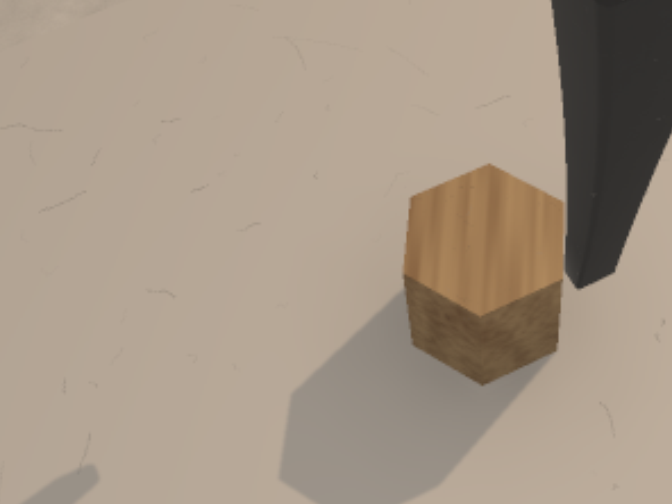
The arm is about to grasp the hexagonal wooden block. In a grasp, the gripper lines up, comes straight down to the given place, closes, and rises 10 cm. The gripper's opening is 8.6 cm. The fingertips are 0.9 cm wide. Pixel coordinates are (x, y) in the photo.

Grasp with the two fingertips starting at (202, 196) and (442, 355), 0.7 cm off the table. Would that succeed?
No.
